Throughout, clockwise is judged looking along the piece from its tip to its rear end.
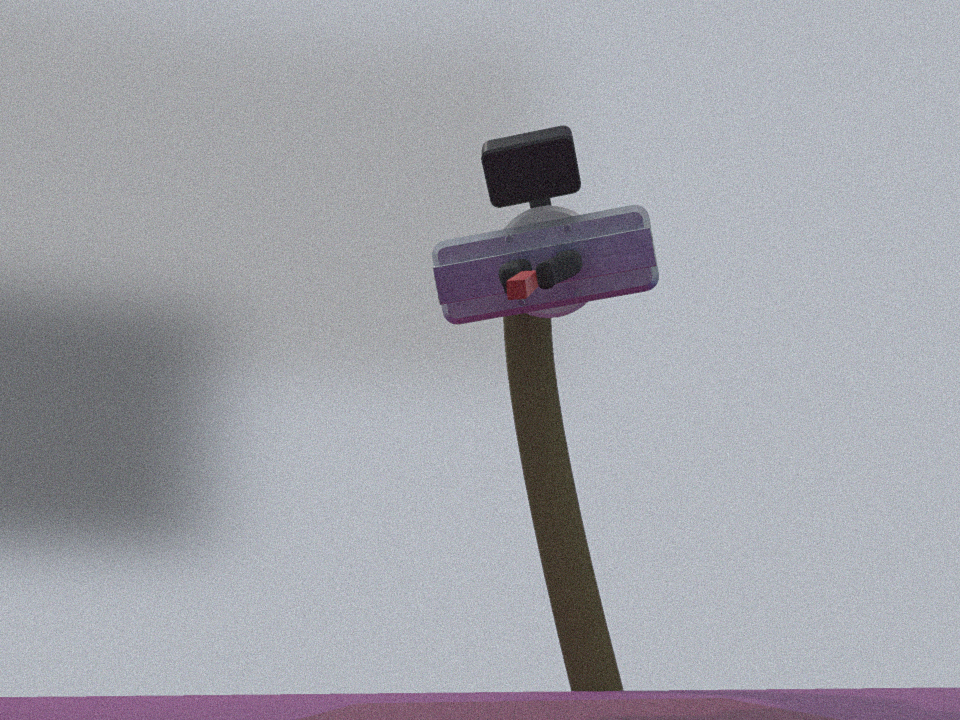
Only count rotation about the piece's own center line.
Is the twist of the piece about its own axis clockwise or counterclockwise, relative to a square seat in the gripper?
clockwise
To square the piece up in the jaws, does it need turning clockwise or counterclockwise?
counterclockwise
